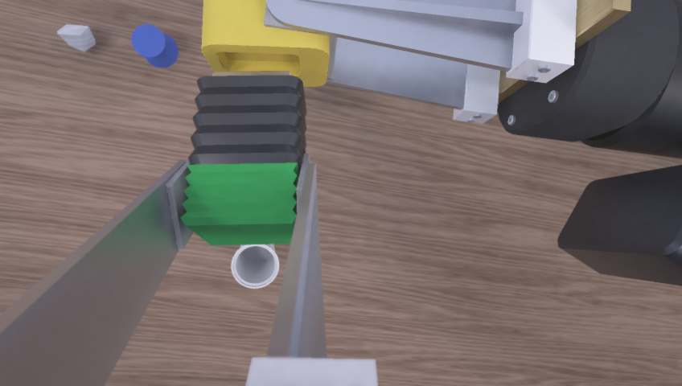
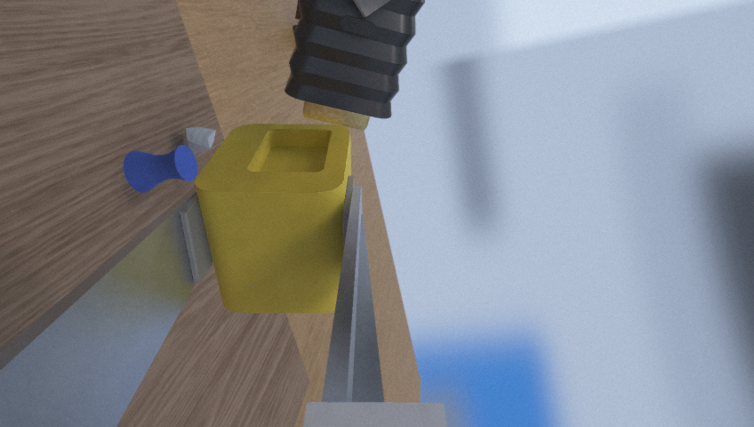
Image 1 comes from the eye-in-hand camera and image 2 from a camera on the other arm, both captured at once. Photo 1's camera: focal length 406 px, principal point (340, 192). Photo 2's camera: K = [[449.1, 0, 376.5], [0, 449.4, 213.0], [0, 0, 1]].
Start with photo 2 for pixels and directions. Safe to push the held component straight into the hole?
Not yet. Swing the held component's back end 14 degrees left and 3 degrees away from the camera, pivoting on its tip. Turn it 3 degrees clockwise, as seen from its back end. Move the held component 13.9 mm left and 2.4 mm away from the camera. Then push it straight in.
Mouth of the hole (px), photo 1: (260, 64)
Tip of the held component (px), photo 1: (256, 85)
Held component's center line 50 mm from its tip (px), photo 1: (249, 209)
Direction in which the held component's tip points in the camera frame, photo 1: [-0.03, -0.94, 0.34]
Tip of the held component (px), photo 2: (335, 106)
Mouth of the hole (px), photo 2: (293, 148)
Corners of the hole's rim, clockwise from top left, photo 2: (269, 129), (331, 130), (321, 171), (247, 170)
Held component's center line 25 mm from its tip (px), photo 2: (354, 20)
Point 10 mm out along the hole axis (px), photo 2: (290, 118)
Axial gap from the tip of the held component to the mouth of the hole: 14.0 mm
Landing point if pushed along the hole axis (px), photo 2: (337, 149)
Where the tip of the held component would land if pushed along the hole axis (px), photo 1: (257, 49)
